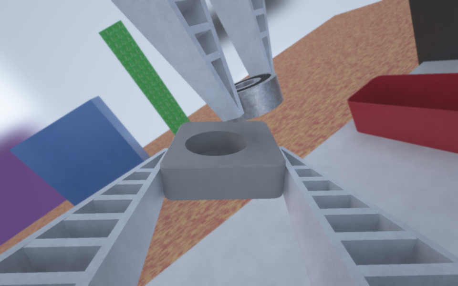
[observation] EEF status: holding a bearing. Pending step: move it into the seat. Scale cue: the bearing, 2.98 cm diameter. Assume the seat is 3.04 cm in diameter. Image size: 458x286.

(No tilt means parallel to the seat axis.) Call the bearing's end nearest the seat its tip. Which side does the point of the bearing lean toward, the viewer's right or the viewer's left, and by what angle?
The viewer's right, 20°
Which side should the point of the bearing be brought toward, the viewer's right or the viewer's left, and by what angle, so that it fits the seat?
The viewer's left, 20°
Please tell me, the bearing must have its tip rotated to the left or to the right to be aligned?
To the left.
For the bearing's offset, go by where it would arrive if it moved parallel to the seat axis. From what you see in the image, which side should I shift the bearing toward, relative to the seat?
The left
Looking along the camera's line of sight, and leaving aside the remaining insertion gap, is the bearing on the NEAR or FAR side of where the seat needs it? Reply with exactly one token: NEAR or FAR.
FAR
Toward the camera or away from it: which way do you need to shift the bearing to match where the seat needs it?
Toward
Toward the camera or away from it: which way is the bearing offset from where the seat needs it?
Away
